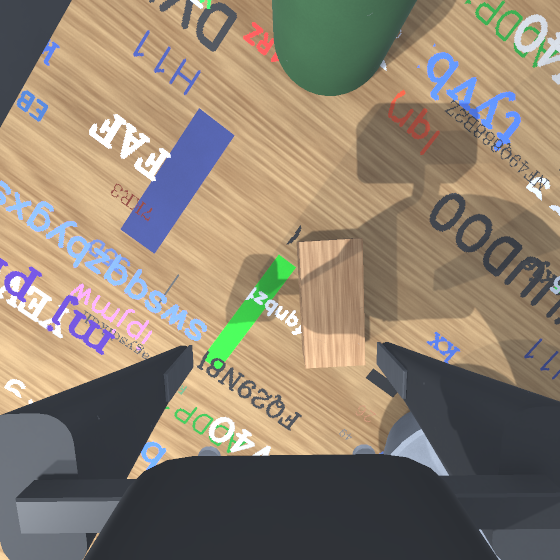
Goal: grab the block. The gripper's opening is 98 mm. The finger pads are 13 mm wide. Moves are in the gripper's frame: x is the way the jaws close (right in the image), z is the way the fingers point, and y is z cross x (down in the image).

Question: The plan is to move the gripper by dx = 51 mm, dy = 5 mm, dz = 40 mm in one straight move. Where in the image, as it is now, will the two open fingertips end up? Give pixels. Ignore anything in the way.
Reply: (286, 337) and (433, 335)

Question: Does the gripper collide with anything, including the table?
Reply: No.

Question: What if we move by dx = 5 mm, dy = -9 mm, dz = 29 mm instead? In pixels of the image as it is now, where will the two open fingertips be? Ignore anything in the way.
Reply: (214, 324) and (370, 321)

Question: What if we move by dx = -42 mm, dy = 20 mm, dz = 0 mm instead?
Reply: (119, 392) and (298, 389)

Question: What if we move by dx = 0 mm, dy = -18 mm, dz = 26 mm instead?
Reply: (204, 310) and (363, 308)

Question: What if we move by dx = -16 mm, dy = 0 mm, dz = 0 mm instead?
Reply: (164, 356) and (347, 353)
